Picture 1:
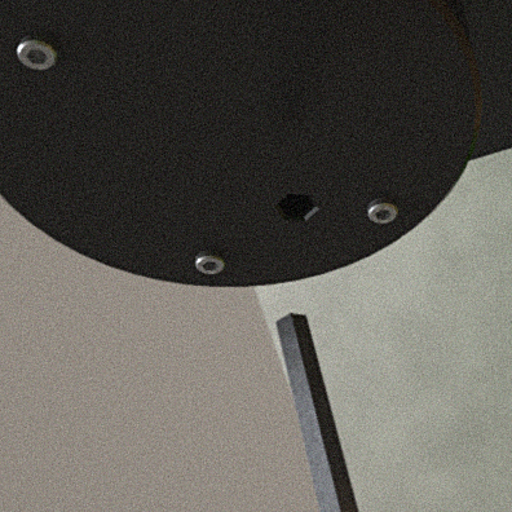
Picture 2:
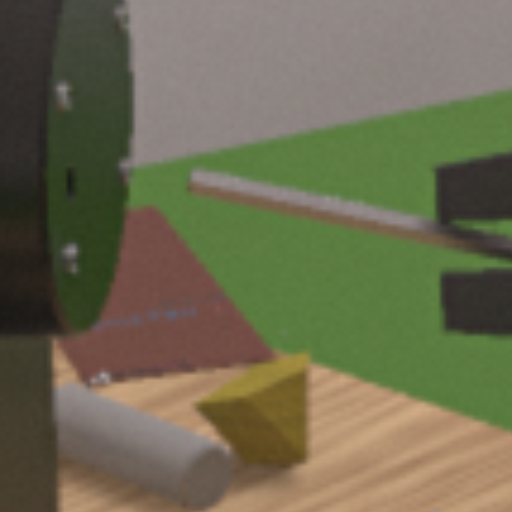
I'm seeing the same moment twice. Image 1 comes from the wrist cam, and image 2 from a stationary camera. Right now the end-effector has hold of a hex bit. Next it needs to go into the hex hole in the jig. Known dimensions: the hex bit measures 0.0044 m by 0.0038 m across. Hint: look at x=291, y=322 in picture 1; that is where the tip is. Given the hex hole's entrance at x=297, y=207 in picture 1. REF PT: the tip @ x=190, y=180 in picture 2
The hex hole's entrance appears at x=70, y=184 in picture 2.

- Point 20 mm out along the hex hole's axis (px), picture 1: x=301, y=328
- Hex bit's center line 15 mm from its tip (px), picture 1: x=316, y=423
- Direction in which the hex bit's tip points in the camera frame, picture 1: [-0.27, -0.68, 0.69]
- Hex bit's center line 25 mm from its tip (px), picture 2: x=347, y=214
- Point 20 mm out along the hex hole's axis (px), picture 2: x=197, y=188
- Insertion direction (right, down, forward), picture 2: [-0.99, -0.03, 0.13]
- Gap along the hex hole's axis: 19 mm
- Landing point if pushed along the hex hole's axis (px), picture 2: x=70, y=176
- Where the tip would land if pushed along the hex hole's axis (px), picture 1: x=288, y=209

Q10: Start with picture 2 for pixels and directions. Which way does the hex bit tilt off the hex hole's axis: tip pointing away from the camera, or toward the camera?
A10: Toward

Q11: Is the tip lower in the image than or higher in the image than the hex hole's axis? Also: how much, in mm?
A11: Higher, 1 mm

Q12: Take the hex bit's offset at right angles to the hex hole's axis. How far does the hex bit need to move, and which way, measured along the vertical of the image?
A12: 1 mm toward the bottom

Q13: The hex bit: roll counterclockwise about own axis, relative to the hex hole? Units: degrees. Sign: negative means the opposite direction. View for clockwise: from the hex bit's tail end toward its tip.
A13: -19

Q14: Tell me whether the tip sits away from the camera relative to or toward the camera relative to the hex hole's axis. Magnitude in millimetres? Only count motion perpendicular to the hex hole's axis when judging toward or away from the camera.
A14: 0 mm

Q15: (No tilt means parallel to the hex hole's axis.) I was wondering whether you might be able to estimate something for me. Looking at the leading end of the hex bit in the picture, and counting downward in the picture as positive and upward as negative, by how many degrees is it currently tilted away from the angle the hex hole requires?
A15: -10°

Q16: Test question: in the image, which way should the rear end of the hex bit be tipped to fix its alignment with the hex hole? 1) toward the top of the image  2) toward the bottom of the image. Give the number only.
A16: 1
